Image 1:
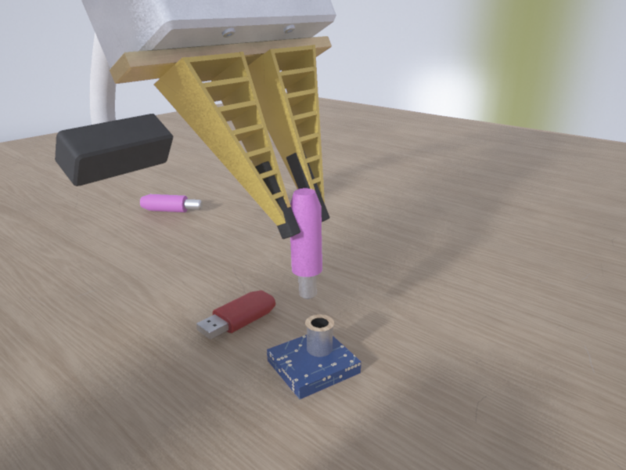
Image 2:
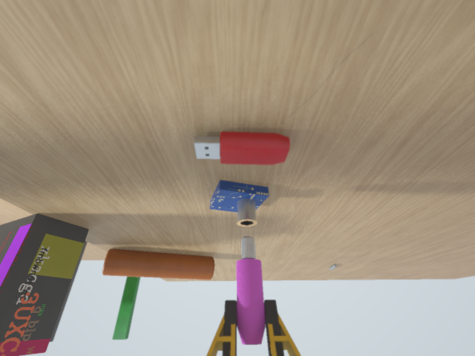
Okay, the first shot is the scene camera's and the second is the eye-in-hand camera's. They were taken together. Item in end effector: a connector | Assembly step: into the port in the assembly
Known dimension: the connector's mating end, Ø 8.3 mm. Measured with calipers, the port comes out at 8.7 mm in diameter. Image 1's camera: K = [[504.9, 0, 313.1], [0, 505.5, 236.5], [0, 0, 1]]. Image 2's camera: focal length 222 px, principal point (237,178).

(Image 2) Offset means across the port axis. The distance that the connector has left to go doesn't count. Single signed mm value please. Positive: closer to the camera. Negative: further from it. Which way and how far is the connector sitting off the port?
7.2
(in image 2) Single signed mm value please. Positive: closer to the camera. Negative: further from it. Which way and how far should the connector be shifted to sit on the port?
-7.2
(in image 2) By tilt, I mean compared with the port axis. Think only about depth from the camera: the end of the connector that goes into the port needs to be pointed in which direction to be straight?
Toward the camera
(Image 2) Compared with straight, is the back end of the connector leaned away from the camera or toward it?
Toward the camera
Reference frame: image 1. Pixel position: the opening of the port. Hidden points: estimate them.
(319,322)
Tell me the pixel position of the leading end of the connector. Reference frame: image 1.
(308,296)
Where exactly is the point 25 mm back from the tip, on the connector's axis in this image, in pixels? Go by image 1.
(306,247)
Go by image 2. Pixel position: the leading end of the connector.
(247,237)
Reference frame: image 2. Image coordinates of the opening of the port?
(246,223)
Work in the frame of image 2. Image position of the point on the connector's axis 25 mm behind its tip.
(249,282)
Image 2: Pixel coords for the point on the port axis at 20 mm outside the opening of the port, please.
(247,254)
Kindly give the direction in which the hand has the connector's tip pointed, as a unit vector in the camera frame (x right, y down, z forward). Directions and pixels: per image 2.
[-0.01, -0.83, 0.55]
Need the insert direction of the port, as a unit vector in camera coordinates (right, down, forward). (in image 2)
[-0.01, -0.85, 0.53]
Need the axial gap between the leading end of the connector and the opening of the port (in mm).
11.9
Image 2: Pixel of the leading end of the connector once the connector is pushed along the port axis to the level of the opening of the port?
(247,219)
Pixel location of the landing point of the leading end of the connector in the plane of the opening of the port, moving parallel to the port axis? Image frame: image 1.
(308,317)
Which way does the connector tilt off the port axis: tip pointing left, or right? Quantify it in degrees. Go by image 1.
1° right
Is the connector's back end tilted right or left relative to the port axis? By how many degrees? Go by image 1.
1° left
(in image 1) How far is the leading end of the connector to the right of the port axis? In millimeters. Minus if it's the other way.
-5.5
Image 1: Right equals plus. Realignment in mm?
5.5 mm
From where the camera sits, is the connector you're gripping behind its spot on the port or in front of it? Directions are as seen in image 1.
Behind
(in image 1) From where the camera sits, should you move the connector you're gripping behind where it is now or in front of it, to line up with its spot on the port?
In front
